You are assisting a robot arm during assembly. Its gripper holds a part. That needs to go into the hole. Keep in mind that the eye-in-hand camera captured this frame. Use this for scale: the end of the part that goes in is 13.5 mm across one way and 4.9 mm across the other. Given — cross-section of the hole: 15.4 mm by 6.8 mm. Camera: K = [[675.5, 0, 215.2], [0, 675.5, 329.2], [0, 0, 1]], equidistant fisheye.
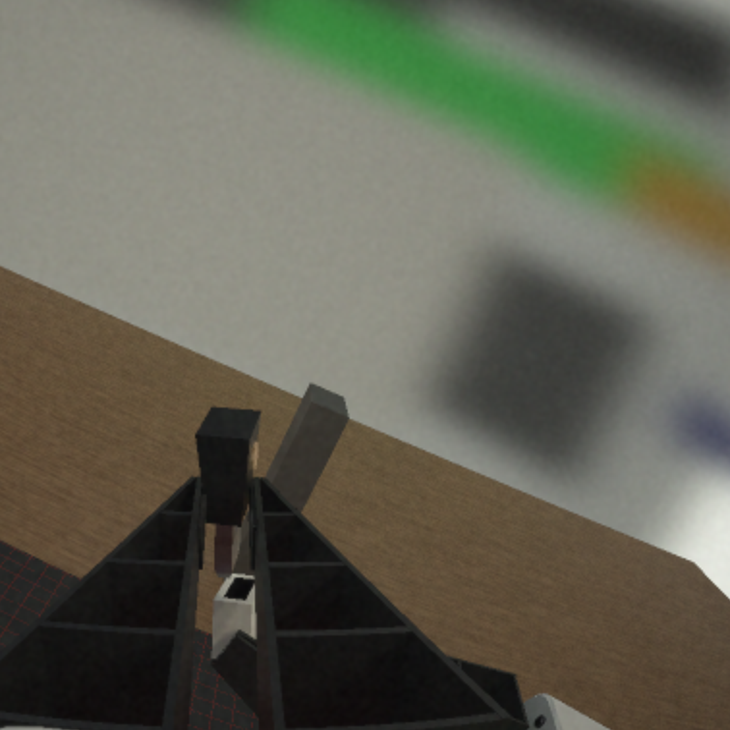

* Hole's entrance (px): (240, 588)
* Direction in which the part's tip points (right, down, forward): [-0.01, 0.97, 0.26]
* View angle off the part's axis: 55°
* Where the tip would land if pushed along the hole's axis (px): (226, 588)
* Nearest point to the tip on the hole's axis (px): (241, 568)
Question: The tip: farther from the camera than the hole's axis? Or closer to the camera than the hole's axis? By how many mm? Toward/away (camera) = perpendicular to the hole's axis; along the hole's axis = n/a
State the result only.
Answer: Closer, 1 mm
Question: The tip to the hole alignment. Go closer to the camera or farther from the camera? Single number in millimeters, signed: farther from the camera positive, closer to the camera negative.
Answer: 1
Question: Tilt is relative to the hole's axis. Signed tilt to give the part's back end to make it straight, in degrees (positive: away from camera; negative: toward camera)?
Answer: +11°
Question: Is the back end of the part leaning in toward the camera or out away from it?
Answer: toward
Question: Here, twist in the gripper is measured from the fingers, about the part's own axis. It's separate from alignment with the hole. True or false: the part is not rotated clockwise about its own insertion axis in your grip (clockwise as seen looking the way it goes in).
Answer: False
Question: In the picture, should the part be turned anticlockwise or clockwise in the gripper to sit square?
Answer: anticlockwise
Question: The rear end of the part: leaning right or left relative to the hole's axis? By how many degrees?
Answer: Left, 1°
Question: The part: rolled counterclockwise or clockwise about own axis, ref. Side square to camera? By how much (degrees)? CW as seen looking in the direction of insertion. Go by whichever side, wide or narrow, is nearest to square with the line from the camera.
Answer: Clockwise, 10°
